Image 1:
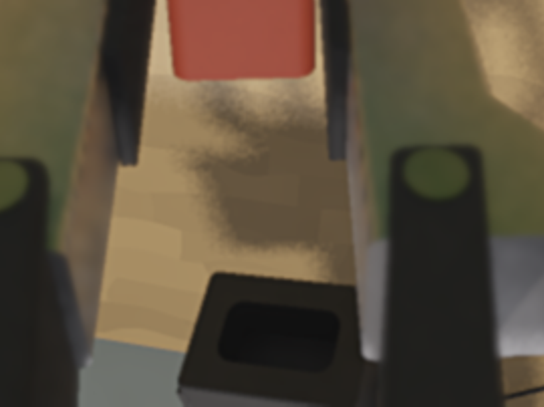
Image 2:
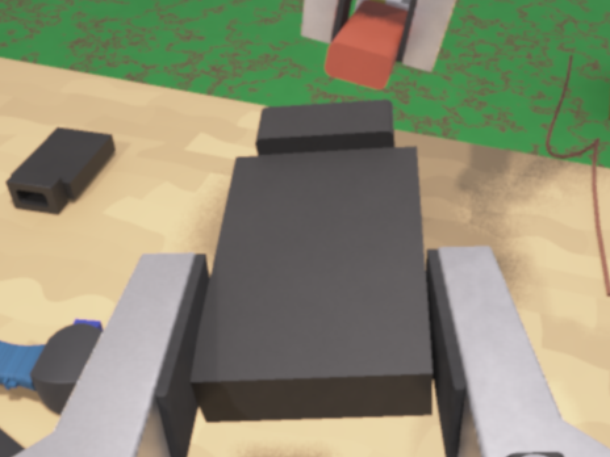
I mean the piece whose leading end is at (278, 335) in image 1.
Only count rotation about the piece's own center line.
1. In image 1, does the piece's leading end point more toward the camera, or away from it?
Toward
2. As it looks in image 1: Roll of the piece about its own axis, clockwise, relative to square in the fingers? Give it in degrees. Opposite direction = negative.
4
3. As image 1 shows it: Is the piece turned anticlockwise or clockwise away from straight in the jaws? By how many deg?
Clockwise, 4°
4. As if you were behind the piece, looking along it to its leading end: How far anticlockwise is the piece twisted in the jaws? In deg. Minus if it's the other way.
4
